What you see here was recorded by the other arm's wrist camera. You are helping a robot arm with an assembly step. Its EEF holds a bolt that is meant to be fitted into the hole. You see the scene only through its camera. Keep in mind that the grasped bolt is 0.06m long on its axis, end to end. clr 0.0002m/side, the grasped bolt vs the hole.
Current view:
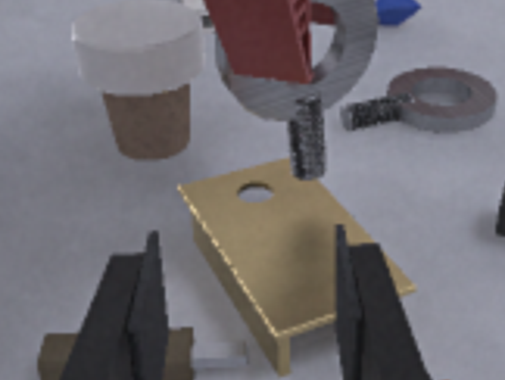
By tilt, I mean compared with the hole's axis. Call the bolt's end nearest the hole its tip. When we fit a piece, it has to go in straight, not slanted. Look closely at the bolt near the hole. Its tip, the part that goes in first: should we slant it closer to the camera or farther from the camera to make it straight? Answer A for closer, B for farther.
A
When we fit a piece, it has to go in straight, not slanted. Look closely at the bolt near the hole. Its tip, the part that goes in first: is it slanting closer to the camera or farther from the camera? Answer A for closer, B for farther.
B
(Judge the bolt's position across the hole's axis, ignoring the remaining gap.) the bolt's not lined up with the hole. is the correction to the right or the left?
to the left
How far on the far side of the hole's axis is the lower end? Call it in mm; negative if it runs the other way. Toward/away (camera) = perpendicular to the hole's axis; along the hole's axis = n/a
-5.6
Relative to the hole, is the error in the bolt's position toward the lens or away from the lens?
Toward the lens
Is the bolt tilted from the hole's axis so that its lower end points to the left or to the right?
Right
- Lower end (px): (308, 170)
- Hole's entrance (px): (255, 192)
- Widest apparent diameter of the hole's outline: 37 px
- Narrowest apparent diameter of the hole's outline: 20 px
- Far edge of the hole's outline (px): (255, 182)
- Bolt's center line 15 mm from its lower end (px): (305, 125)
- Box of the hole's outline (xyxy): [237, 182, 273, 202]
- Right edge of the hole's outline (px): (273, 191)
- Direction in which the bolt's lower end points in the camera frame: [0.04, 0.74, 0.67]
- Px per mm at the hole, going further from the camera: 2.0
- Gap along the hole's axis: 10.3 mm
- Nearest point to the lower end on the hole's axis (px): (253, 161)
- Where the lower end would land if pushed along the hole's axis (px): (309, 201)
